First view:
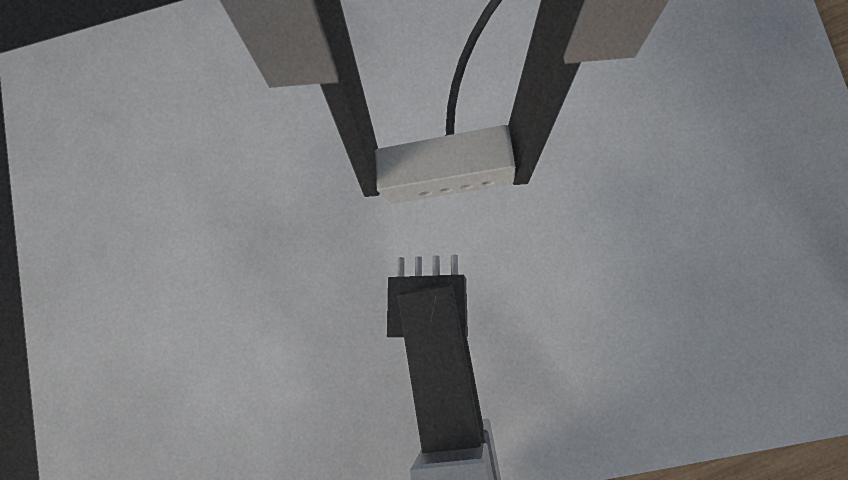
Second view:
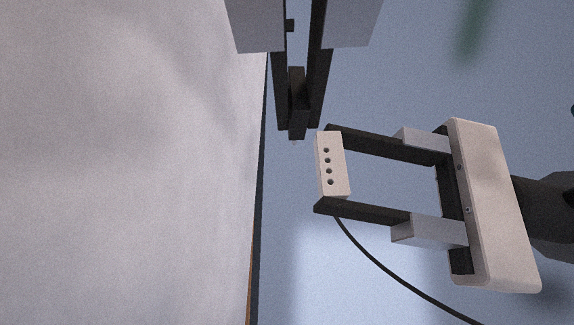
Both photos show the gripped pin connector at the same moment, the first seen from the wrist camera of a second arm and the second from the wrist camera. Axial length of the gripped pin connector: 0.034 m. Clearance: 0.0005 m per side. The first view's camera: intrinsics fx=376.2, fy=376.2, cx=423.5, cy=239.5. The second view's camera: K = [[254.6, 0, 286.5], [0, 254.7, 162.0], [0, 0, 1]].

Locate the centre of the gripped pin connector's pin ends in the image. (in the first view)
(427, 256)

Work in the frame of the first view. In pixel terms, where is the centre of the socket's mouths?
(456, 188)

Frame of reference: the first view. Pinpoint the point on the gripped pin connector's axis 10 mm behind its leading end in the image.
(427, 279)

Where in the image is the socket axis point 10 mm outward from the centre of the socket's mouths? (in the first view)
(459, 213)

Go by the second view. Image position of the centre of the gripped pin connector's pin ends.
(292, 127)

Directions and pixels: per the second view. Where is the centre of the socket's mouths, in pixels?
(328, 165)

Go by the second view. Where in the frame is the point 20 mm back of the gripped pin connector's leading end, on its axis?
(296, 106)

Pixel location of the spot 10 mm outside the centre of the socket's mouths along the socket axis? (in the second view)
(330, 159)

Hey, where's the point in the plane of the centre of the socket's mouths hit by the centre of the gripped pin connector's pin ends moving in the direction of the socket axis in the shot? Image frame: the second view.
(291, 143)

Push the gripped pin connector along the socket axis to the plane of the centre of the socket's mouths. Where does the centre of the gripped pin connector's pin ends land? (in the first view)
(422, 212)

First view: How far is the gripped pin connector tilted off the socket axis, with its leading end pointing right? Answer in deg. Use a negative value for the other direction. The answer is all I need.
6

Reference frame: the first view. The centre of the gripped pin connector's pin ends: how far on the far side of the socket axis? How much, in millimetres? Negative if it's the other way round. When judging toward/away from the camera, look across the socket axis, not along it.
26.5

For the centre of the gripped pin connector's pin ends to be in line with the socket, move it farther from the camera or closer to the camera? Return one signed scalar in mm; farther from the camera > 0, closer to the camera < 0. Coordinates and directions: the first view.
-26.5

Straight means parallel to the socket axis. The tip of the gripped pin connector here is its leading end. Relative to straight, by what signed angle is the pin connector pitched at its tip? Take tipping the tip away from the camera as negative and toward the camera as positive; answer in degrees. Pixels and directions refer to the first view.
-3°

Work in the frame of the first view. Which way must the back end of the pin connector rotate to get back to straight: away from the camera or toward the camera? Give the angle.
Away from the camera, 3°

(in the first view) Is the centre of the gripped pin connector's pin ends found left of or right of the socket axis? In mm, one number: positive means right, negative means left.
-15.0

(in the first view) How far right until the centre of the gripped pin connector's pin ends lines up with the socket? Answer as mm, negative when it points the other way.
15.0

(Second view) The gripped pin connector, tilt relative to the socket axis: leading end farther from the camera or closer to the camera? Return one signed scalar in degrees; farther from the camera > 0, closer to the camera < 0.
-6

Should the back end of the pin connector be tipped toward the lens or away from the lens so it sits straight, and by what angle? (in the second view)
Toward the lens, 6°
